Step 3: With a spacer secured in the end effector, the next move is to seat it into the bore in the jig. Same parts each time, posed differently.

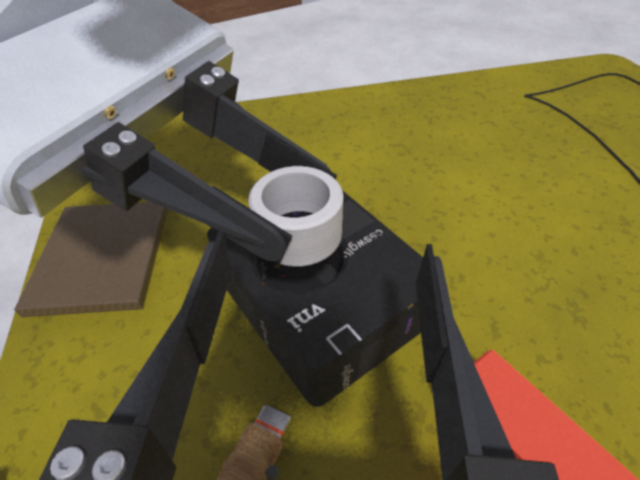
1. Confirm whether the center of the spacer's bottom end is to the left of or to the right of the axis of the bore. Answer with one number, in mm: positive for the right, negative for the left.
0.2
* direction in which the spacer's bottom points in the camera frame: [0.02, 0.68, 0.74]

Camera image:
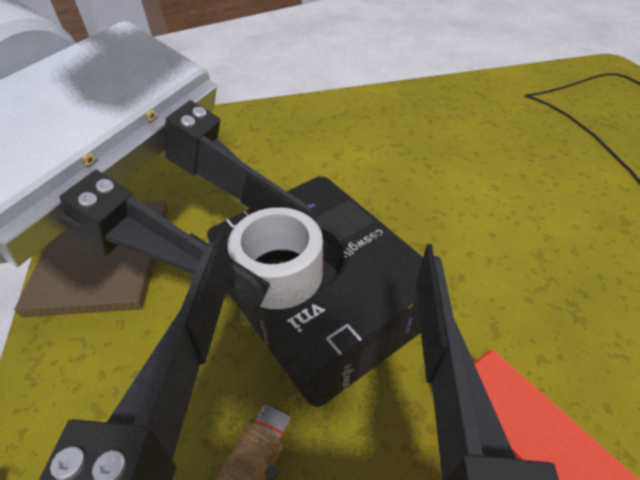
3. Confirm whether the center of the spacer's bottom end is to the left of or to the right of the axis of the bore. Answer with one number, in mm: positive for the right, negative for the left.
-9.7
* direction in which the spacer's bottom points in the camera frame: [0.02, 0.68, 0.74]
